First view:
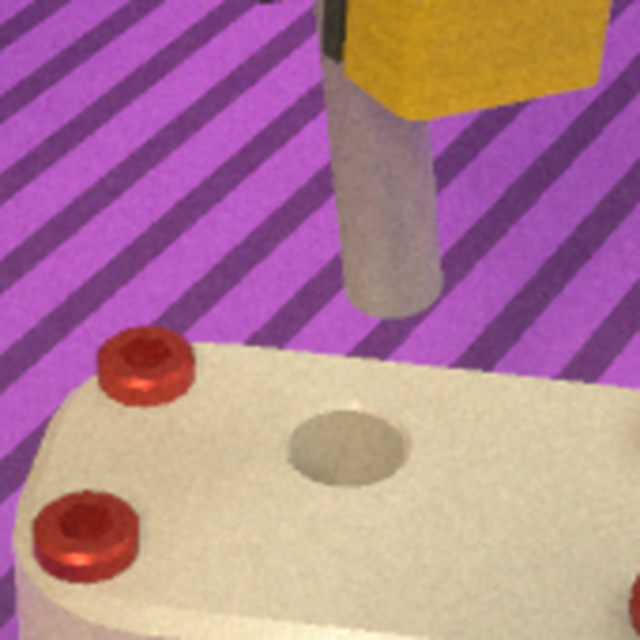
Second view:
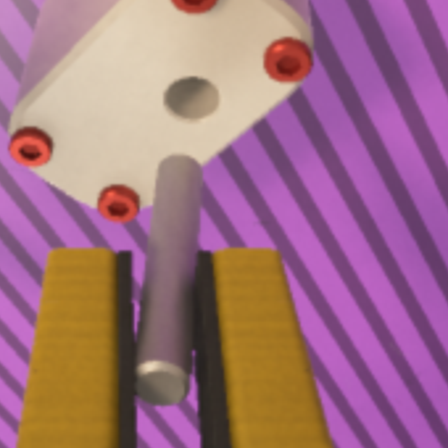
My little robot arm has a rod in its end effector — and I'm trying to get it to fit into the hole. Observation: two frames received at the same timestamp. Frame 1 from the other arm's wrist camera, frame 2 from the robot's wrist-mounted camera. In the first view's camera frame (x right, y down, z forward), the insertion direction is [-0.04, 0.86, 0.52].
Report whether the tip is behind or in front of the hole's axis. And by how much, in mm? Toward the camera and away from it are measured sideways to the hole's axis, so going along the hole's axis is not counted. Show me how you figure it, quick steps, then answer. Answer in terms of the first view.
The first view: tip at (394, 292), hole at (346, 443)
The second view: tip at (180, 170), hole at (193, 100)
Let g be the gap along the axis, d the offset away from the first view's camera, and s the offset to the right in the first view
s ≈ 2.7 mm
In the first view it looks 9.3 mm out along the axis: 0.76 g + 0.65 d - 0.01 s = 9.3
In the second view it looks -1.4 mm across the axis (right is positive): 0.84 d - 0.54 s = -1.4
Solving: g = 12.2 mm, d = 0.1 mm
Answer: Behind, 0.1 mm
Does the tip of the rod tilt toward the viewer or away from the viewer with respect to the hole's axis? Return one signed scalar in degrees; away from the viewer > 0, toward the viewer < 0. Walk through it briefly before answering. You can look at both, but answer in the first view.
If it were straight, the rod would be seen about 53° from end-on
It's seen about 48° from end-on
Its tail end leans 53 - 48 = 5° toward the viewer, so its tip points away from the viewer
Answer: +5
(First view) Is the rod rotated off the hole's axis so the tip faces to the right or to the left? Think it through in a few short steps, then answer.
Tip at (394, 292)
10 mm back along its center line: (382, 167)
If it were straight, that would be at (399, 158)
The difference has a component of 16.8 px to the left
At about 16.74 px/mm, that's 16.8 / 16.74 = 1.0 mm
Its tail end leans asin(1.0 / 10) = 6° that way, so its tip points to the right
Answer: Right
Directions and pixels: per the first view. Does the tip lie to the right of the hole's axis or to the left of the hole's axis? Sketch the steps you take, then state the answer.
Tip at (394, 292), hole at (346, 443)
Gap along the axis ≈ 12.2 mm
Pushed straight in, it lands at (388, 443)
Its miss has a component of 41.7 px to the right
Scale that way ≈ 15.54 px/mm
Offset = 41.7 / 15.54 = 2.7 mm
Answer: Right
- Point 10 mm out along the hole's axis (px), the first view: (350, 319)
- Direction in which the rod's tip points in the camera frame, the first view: [0.06, 0.80, 0.59]
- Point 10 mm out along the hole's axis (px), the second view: (191, 147)
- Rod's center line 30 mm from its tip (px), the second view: (165, 332)
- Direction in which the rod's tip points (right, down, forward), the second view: [0.12, -0.46, 0.88]
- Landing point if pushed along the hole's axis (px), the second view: (182, 112)
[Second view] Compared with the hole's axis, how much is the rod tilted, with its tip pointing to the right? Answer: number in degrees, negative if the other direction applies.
+1
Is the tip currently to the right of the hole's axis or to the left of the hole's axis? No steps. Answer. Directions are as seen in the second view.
Left
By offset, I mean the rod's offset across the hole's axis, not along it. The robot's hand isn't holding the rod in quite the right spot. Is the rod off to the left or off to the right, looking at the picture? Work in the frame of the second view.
It's off to the left.
